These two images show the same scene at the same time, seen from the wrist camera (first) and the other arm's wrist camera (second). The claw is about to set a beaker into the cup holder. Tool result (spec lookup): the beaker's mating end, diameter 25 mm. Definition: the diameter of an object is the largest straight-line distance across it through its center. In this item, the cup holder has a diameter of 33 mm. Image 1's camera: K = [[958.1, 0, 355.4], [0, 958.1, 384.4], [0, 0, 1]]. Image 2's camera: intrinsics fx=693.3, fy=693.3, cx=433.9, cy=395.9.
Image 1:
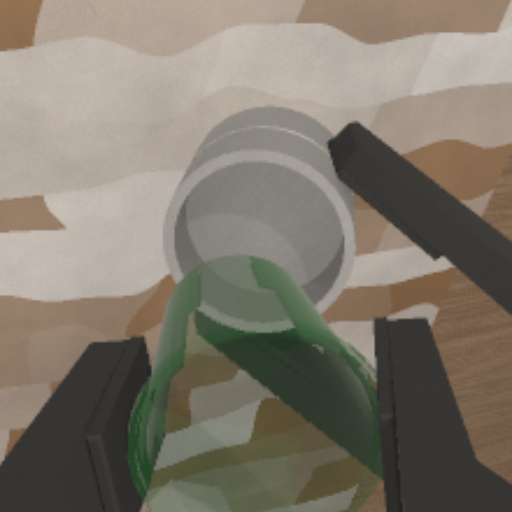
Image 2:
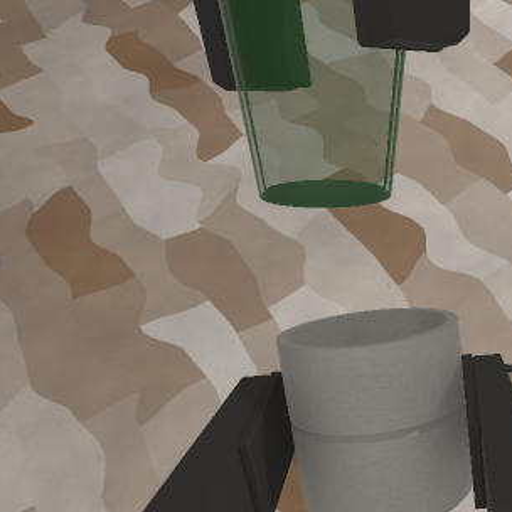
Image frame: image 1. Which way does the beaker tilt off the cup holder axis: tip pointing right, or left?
left

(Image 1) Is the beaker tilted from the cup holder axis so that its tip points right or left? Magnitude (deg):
left, 11°

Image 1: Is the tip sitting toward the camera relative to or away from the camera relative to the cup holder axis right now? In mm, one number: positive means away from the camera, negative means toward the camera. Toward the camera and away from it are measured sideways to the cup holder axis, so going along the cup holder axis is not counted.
5
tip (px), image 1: (237, 323)
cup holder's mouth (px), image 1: (259, 245)
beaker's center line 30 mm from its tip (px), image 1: (257, 412)
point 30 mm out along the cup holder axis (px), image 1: (244, 308)
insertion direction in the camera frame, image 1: [-0.01, -0.48, 0.88]
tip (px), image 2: (326, 194)
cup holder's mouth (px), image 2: (367, 326)
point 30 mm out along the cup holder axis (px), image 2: (347, 173)
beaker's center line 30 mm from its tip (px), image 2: (316, 16)
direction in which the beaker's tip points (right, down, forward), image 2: [-0.01, 0.90, 0.44]
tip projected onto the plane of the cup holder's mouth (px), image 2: (345, 330)
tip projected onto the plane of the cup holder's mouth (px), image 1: (251, 266)

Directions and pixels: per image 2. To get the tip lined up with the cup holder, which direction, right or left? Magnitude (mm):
right, 5 mm

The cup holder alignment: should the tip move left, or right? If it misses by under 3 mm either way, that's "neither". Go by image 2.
right

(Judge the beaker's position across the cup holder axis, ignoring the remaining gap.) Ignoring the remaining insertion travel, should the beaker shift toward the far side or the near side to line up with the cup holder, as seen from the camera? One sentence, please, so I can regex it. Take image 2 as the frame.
It should shift toward the far side.

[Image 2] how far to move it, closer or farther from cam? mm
farther, 1 mm
